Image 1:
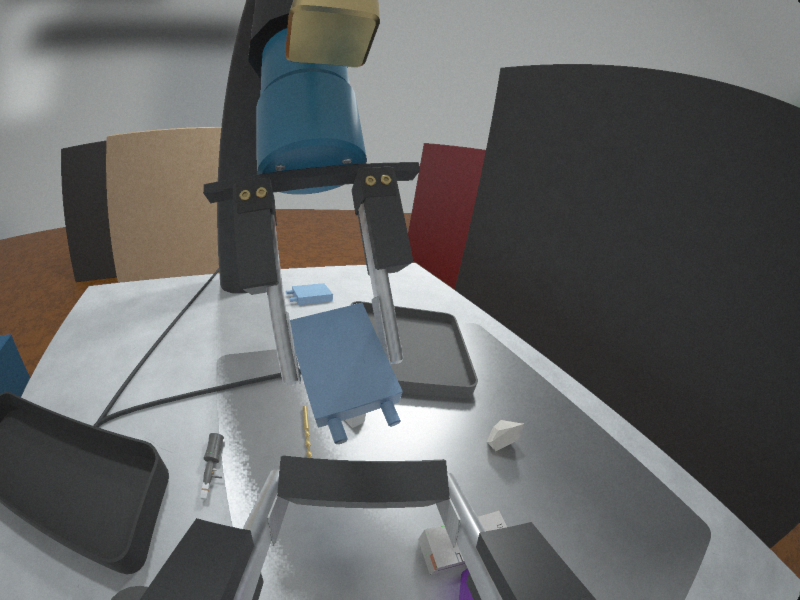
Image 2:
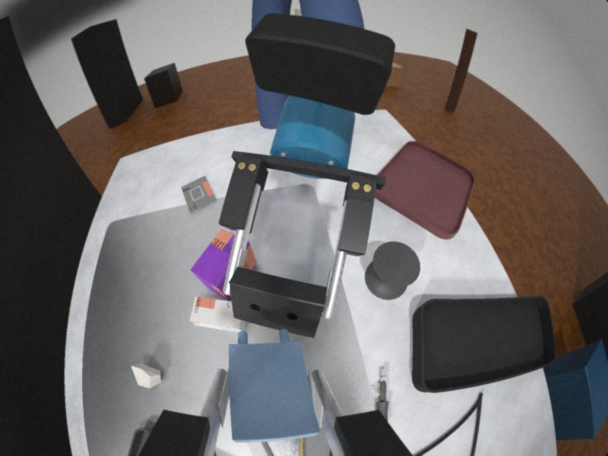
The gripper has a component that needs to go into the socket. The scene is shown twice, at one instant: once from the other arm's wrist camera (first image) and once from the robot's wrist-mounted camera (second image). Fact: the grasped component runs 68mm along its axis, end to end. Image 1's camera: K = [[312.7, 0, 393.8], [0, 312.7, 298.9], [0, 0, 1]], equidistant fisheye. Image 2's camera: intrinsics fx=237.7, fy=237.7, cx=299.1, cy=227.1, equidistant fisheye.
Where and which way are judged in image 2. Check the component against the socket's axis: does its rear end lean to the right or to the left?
right
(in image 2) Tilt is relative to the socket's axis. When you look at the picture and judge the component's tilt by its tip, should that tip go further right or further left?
The tip should go further right.
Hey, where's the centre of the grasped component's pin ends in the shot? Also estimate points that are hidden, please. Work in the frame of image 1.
[368, 433]
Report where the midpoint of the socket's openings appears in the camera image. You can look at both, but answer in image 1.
[363, 469]
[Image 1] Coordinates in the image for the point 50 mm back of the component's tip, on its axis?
[335, 344]
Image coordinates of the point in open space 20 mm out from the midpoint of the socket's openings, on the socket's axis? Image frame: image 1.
[363, 425]
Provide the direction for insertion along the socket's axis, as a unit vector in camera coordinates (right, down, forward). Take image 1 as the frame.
[0.03, 0.75, -0.66]
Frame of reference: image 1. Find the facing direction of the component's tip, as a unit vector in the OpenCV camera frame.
[0.38, 0.73, -0.57]
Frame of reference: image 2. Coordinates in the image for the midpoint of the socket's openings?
[273, 312]
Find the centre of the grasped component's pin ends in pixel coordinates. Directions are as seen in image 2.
[262, 332]
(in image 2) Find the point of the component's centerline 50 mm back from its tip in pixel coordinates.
[271, 408]
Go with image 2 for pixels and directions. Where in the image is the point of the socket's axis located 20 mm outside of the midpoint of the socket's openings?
[264, 336]
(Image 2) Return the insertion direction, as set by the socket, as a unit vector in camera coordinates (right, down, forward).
[0.19, -0.52, 0.83]
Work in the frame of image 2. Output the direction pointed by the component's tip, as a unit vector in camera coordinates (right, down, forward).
[-0.17, -0.55, 0.82]
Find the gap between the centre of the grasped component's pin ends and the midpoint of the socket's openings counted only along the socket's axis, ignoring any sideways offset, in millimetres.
16.6 mm
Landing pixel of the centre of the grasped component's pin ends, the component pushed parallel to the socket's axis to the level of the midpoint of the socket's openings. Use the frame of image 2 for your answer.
[270, 312]
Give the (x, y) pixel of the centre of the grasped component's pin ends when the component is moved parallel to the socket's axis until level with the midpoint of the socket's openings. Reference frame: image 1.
[368, 469]
